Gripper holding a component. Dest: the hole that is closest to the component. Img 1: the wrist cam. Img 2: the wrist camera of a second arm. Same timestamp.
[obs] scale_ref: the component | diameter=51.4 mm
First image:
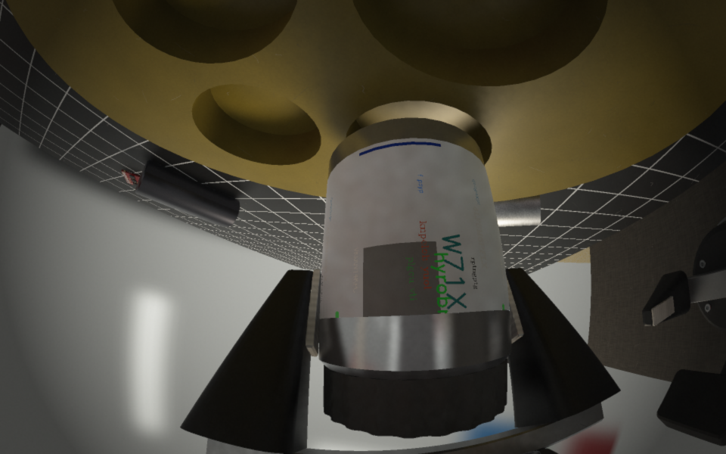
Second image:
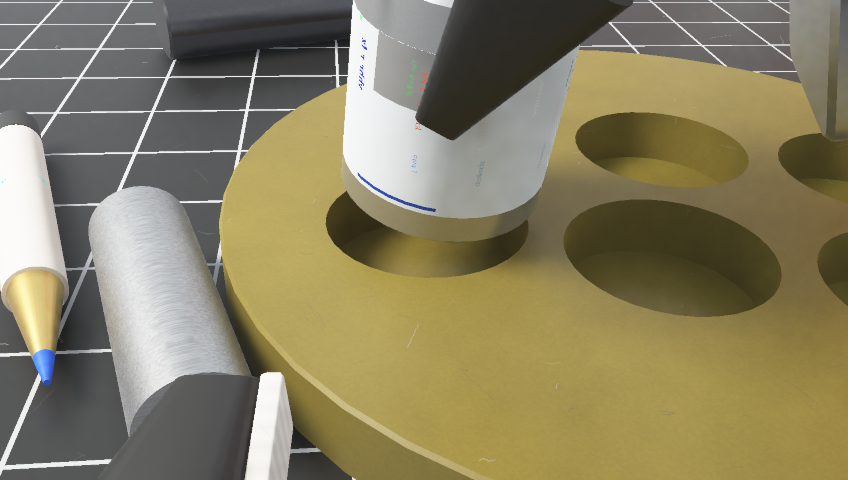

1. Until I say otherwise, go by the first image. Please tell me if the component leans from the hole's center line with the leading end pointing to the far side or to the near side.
Far side

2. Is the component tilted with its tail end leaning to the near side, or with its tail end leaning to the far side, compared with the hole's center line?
Near side

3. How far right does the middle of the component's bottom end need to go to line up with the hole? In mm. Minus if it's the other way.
4

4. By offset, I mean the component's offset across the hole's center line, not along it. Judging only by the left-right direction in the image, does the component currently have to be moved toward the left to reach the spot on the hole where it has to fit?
No

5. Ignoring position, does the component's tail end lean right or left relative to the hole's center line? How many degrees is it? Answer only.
8° right

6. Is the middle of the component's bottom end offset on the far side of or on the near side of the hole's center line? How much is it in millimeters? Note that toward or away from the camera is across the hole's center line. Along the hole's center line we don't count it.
3 mm to the near side

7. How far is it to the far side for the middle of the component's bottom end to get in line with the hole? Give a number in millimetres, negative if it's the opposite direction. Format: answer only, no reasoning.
3
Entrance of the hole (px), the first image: (418, 151)
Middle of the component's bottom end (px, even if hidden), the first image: (405, 167)
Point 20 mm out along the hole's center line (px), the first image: (415, 202)
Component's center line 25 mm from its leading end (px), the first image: (411, 237)
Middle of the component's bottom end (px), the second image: (439, 182)
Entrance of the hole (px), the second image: (427, 219)
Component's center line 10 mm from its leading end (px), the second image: (445, 151)
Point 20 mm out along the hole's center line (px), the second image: (430, 150)
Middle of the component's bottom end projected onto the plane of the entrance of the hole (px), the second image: (438, 212)
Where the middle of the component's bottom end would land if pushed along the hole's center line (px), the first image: (407, 146)

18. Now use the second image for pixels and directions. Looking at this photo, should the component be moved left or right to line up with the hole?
It should be moved left.
